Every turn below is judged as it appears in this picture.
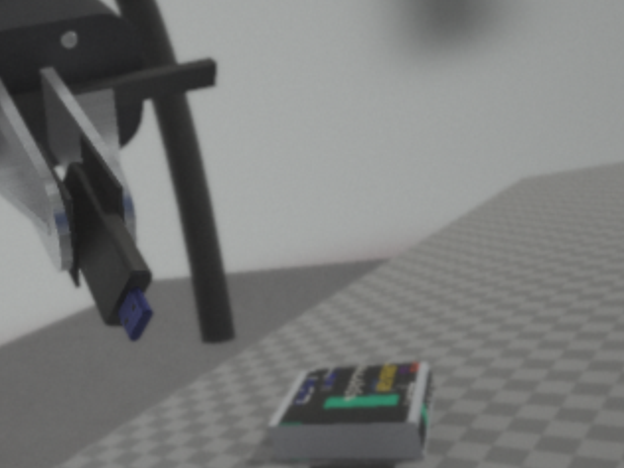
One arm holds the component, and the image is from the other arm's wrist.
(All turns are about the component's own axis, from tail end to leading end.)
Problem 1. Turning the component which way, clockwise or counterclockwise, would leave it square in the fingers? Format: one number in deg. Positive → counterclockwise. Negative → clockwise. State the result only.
+24
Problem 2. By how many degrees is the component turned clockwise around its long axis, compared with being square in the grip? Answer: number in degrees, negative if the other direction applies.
+24
